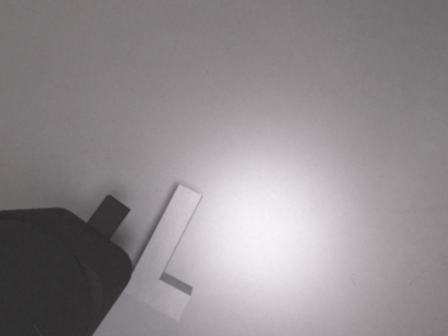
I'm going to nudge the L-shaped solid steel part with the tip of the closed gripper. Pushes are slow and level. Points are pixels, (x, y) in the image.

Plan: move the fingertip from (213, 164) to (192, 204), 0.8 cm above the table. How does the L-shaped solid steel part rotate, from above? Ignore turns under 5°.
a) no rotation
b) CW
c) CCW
a
